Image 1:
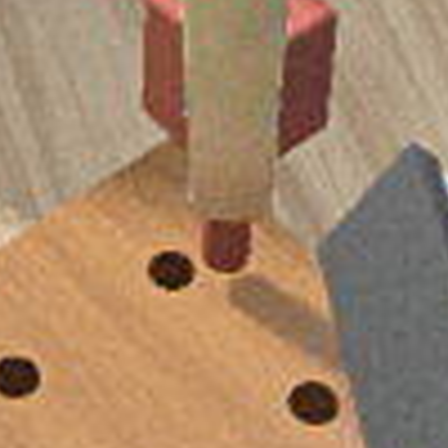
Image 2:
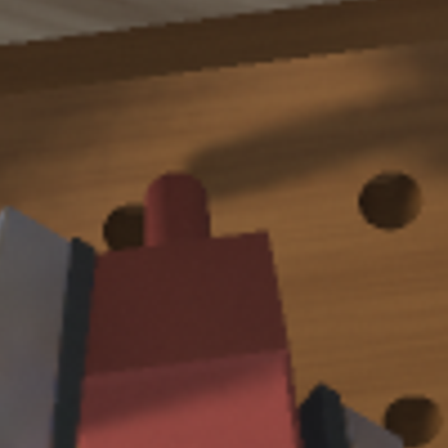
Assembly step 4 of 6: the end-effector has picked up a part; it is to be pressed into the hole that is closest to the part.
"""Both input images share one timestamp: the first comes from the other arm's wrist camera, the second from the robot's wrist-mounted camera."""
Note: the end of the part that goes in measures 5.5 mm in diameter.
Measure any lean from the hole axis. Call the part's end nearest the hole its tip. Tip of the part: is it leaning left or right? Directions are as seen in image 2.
Left.

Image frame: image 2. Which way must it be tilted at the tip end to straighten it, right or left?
right

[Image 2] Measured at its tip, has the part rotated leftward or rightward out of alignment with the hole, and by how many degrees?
Leftward, 2°

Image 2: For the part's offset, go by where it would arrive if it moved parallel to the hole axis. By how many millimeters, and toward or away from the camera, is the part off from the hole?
4.9 mm toward the camera.

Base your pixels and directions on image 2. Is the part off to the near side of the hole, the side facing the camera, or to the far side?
near

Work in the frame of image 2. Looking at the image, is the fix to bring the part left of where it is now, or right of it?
The fix is to bring it left.

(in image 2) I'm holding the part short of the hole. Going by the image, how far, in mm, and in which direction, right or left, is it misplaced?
3.6 mm, right
